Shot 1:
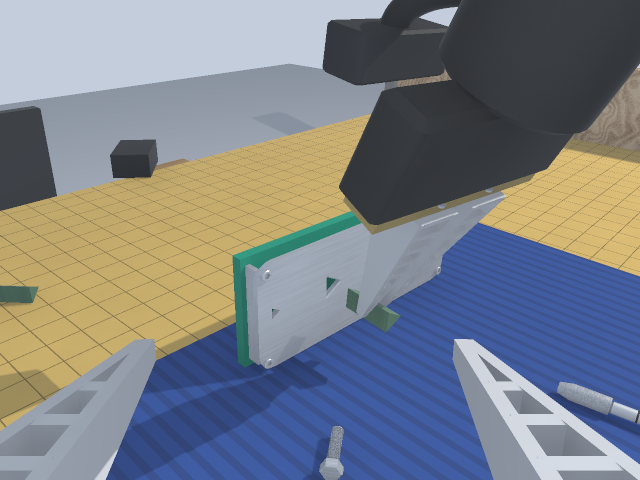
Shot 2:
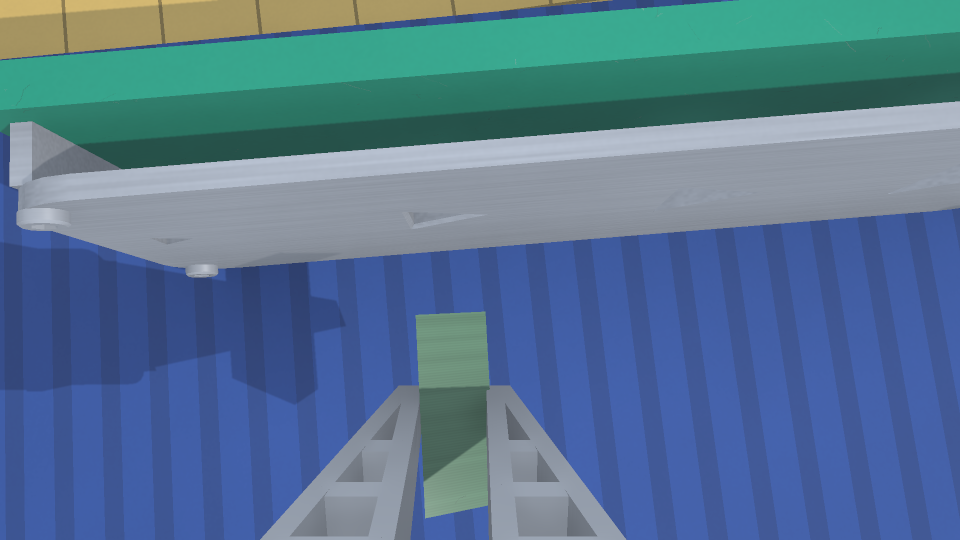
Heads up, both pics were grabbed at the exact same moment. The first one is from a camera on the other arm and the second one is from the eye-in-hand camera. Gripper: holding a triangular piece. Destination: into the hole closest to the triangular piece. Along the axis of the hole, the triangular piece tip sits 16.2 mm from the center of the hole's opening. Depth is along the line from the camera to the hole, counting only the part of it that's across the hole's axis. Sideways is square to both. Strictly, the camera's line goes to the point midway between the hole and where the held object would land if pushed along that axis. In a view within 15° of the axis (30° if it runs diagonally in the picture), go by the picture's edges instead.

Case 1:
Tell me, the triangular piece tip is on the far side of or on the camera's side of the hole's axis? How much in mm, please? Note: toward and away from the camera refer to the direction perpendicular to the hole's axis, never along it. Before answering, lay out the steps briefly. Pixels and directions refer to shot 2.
Shot 2: tip at (440,314), hole at (433,219)
Shot 1: tip at (351,295), hole at (331,285)
Let g be the gap along the axis, d the offset away from shot 2's camera, and s the offset to the right in shot 2
s ≈ 0.0 mm
In shot 2 it looks 15.9 mm out along the axis: 0.98 g + 0.19 d = 15.9
In shot 1 it looks 0.1 mm across the axis (down is positive): 0.81 d - 0.58 s = 0.1
Solving: g = 16.2 mm, d = 0.1 mm
Answer: 0.1 mm to the far side
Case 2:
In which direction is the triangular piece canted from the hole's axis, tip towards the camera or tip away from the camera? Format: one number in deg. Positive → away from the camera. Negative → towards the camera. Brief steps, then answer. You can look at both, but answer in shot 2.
Tip at (440,314)
30 mm back along its center line: (449,497)
If it were straight, that would be at (454,499)
The difference has a component of 1.9 px away from the camera
At about 1.09 px/mm, that's 1.9 / 1.09 = 1.7 mm
Its tail end leans asin(1.7 / 30) = 3° that way, so its tip points towards the camera
Answer: -3
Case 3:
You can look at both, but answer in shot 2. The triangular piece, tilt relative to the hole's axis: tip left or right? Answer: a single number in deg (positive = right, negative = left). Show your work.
Tip at (440,314)
30 mm back along its center line: (449,497)
If it were straight, that would be at (454,499)
The difference has a component of 4.3 px left
At about 6.16 px/mm, that's 4.3 / 6.16 = 0.7 mm
Its tail end leans asin(0.7 / 30) = 1° that way, so its tip points right
Answer: 1
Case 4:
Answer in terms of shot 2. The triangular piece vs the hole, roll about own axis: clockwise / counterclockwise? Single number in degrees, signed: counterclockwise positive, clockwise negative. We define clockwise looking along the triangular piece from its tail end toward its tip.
-1
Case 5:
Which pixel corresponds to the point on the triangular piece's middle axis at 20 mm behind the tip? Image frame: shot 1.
(376,310)
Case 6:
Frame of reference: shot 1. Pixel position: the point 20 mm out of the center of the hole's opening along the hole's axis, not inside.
(356,297)
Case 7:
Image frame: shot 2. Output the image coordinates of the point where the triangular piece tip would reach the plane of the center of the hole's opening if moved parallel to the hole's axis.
(433,219)
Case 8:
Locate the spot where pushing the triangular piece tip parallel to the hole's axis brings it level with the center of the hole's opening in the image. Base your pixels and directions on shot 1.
(331,285)
